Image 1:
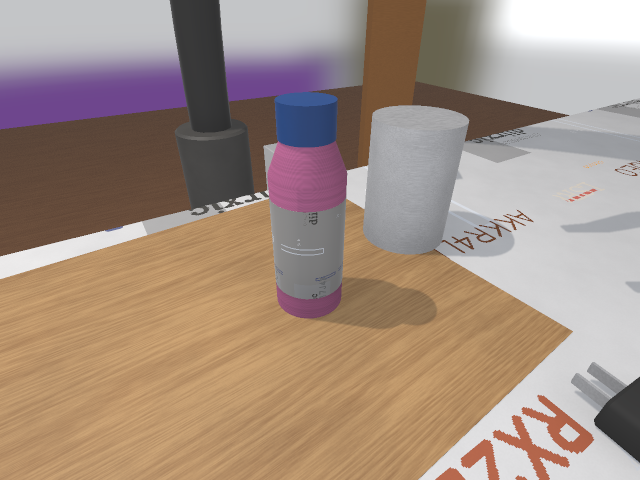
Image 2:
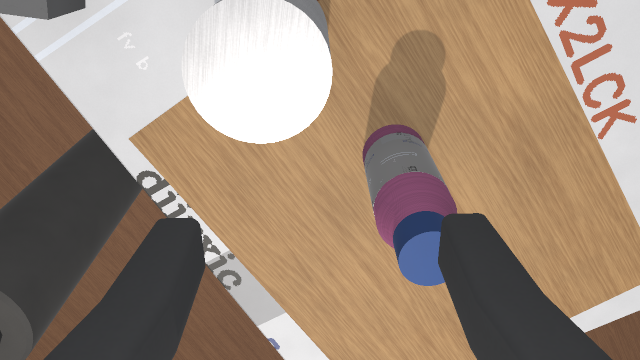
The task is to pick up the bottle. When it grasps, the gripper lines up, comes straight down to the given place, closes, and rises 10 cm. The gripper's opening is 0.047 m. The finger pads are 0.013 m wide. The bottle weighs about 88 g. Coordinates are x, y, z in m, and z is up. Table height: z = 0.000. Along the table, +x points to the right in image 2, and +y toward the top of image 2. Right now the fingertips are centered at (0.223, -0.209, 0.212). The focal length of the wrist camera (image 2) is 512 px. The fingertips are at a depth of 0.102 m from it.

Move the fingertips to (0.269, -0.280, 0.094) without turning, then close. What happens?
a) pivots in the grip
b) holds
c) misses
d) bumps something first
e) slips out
b

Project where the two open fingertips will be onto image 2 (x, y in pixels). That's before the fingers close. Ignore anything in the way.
(368, 235) and (468, 234)

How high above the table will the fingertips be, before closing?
0.094 m
